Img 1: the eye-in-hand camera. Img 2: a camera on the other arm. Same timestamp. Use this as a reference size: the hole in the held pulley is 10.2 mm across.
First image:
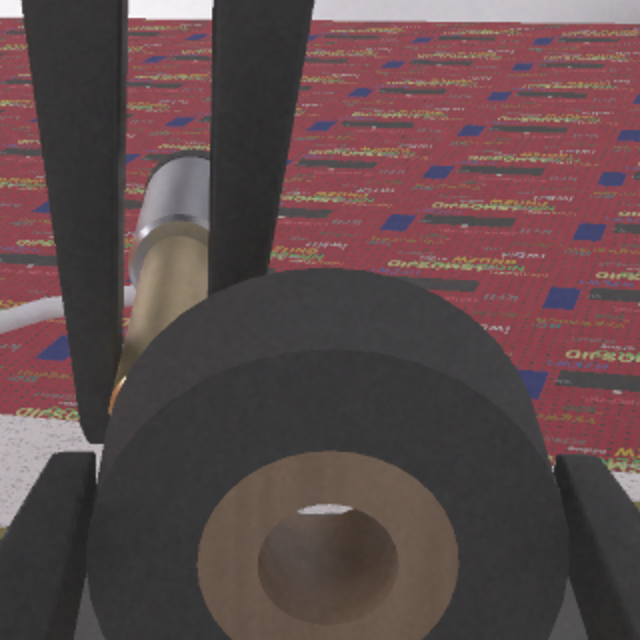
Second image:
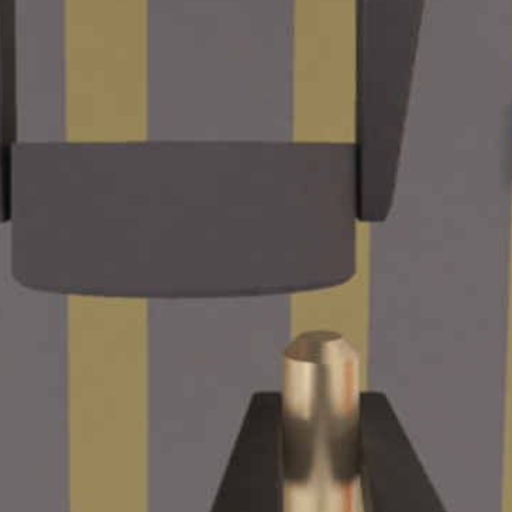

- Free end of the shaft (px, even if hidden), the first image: (154, 419)
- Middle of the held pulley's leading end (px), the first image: (322, 461)
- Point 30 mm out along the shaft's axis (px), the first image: (123, 608)
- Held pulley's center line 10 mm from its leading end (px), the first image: (326, 534)
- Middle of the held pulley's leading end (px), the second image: (185, 278)
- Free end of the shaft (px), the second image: (320, 335)
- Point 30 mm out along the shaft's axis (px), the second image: (322, 41)
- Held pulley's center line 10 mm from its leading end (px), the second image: (185, 180)
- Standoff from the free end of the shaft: 5.8 mm
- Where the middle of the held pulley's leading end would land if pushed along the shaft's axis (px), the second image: (186, 333)
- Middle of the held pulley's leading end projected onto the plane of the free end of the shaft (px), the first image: (319, 430)

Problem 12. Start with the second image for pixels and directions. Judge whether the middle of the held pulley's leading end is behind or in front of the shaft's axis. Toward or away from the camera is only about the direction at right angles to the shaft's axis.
Behind

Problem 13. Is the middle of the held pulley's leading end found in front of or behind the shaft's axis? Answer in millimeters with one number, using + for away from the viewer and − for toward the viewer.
+1.1

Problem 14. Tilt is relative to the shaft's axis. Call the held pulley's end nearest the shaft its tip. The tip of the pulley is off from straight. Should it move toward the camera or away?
away

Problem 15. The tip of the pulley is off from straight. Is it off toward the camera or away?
toward

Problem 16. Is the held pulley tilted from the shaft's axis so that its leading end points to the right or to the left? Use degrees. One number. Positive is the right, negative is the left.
0.0

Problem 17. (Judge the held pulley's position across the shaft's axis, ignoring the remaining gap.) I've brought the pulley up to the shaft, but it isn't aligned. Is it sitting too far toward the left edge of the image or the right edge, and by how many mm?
The left edge, 13.8 mm

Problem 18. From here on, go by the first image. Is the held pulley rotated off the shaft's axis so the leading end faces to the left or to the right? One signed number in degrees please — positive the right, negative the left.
-0.3

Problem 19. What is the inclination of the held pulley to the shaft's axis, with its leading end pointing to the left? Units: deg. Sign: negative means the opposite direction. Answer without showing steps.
+0.3

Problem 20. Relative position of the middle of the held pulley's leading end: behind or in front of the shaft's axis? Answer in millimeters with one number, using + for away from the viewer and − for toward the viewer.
+0.4

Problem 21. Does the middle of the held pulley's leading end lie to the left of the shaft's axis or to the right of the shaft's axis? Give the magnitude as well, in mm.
Right, 13.8 mm

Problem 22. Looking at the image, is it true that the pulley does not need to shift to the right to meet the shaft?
Yes
